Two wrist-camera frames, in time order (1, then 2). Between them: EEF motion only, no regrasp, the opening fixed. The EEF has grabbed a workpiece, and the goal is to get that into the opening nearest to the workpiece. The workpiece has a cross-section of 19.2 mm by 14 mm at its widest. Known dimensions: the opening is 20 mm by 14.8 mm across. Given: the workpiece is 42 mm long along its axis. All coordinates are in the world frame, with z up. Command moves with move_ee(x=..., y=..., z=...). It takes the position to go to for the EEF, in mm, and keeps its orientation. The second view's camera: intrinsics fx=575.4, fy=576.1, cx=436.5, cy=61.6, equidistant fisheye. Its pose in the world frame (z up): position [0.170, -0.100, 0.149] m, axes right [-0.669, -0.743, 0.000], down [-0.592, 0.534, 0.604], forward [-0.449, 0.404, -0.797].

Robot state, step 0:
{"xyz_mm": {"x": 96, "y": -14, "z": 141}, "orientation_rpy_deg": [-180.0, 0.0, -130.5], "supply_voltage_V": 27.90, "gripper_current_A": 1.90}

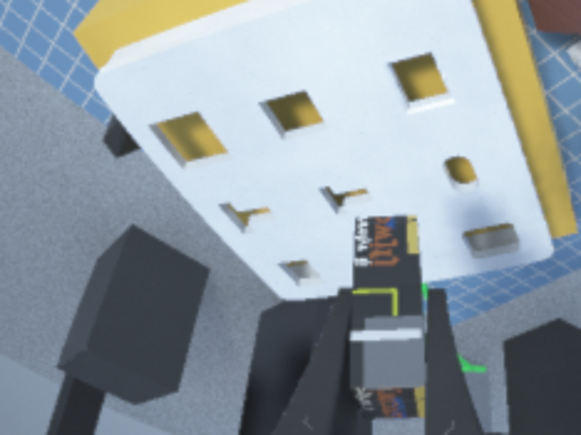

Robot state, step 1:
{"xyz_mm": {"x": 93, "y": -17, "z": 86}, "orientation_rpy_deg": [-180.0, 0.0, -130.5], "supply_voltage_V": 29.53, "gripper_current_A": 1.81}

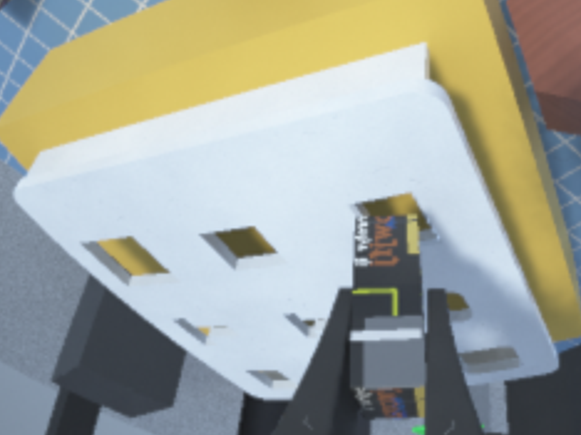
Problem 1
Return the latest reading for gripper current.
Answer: 1.81 A

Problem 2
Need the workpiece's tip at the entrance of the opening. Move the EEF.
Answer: move_ee(x=90, y=-16, z=79)

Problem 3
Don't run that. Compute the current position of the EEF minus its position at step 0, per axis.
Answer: {"x": -3, "y": -3, "z": -55}
